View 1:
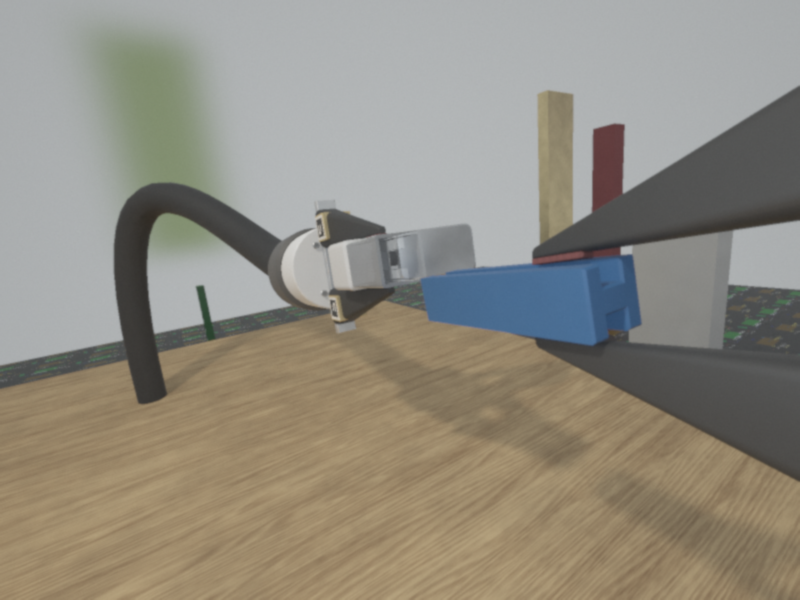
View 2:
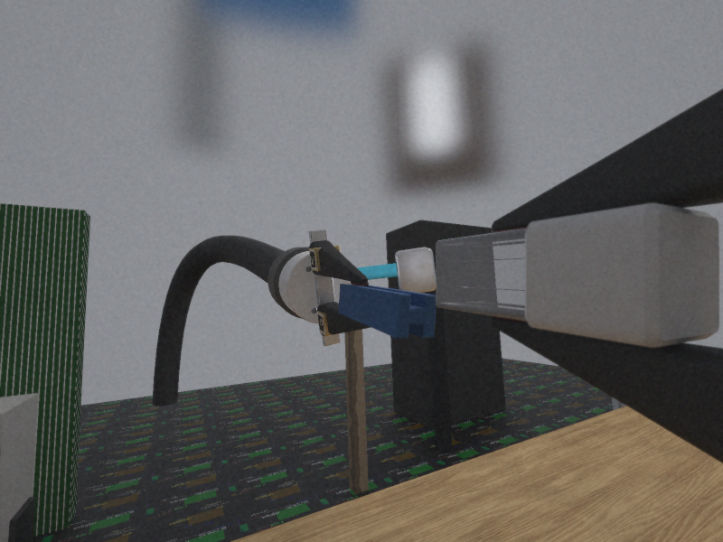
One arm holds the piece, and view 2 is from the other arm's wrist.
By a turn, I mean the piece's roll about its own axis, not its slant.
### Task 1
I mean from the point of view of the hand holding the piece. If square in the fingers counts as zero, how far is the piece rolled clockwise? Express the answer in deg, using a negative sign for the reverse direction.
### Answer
-12

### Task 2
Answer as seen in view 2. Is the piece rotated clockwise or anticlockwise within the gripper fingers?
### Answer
clockwise

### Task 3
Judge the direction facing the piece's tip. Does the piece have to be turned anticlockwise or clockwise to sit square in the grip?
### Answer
anticlockwise

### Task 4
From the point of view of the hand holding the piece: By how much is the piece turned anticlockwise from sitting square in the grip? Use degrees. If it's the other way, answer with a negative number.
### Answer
12
